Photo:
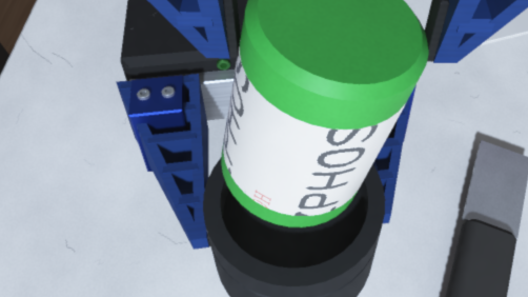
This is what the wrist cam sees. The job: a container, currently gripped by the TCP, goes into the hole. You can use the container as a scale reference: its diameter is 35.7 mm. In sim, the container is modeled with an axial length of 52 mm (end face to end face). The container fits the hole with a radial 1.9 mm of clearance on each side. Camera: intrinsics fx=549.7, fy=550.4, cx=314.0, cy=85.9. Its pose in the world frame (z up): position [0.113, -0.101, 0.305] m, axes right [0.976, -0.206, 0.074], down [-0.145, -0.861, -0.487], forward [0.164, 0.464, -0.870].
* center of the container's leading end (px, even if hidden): (290, 165)
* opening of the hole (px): (294, 196)
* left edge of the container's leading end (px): (228, 160)
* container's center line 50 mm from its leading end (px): (339, 25)
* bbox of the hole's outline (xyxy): [220, 136, 367, 268]
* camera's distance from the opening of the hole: 15.0 cm
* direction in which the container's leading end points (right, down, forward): [-0.22, 0.64, 0.74]
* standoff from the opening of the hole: 11 mm
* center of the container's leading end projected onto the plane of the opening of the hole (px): (290, 188)
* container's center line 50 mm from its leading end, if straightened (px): (289, 19)

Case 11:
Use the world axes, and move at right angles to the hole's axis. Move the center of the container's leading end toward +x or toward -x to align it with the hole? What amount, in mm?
+x, 1 mm

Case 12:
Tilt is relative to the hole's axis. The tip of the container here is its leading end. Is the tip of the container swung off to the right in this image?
No.

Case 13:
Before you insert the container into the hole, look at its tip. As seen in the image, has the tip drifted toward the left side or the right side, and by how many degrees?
The left side, 10.8 degrees

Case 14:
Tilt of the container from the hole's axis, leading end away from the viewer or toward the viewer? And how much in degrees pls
away, 0.7 degrees

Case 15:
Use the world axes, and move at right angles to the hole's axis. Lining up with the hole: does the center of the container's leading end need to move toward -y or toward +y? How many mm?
-y, 3 mm

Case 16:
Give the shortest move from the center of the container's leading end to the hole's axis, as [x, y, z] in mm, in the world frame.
[0.5, -2.6, 0.6]

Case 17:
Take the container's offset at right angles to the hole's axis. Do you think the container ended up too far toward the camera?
No

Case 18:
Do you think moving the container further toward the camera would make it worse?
No

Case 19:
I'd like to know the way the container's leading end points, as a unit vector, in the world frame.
[-0.18, -0.16, -0.97]

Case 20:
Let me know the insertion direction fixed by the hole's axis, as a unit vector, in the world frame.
[0.00, -0.21, -0.98]
